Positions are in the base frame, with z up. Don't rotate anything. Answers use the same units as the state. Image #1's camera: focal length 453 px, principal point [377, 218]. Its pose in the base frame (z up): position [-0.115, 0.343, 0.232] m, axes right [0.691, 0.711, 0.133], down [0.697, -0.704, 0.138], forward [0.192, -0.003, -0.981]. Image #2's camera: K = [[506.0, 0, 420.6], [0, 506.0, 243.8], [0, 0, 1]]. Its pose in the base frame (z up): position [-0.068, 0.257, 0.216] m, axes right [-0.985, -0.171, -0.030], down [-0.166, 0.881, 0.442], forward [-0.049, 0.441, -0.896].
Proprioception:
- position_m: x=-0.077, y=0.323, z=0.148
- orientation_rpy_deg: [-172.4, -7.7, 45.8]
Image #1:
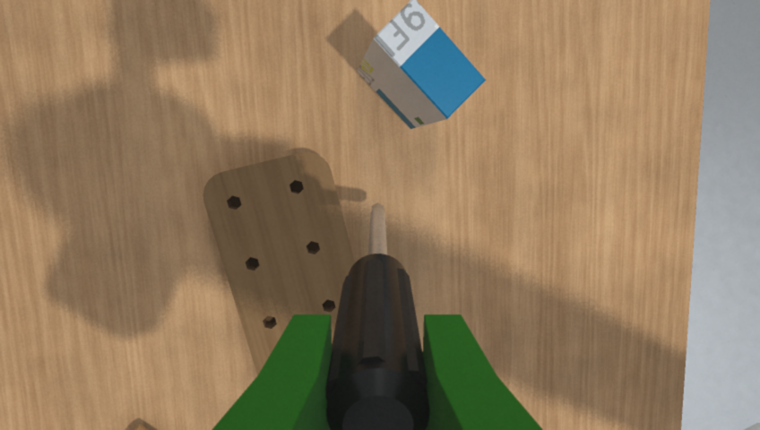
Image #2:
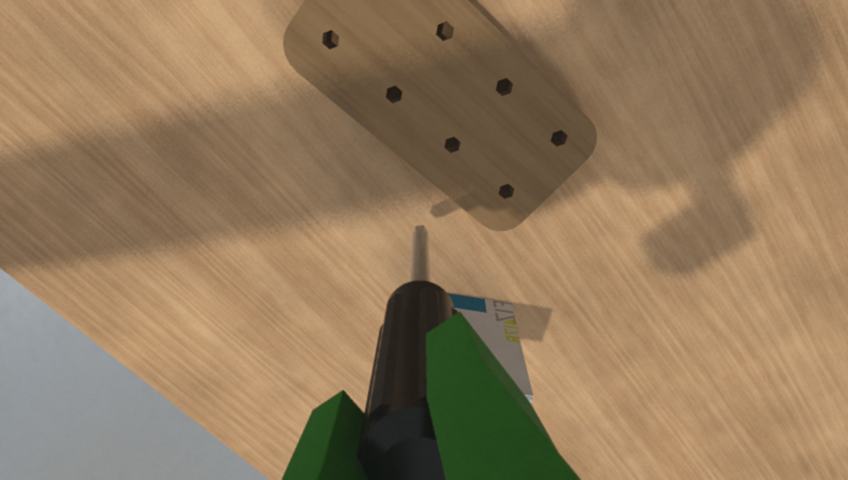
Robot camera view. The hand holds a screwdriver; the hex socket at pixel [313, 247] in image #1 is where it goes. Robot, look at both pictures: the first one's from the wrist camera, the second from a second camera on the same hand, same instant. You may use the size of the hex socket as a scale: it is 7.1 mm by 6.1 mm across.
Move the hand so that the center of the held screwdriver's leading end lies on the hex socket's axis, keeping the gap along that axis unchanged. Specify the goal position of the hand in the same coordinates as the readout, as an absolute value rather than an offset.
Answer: x=-0.084, y=0.287, z=0.148
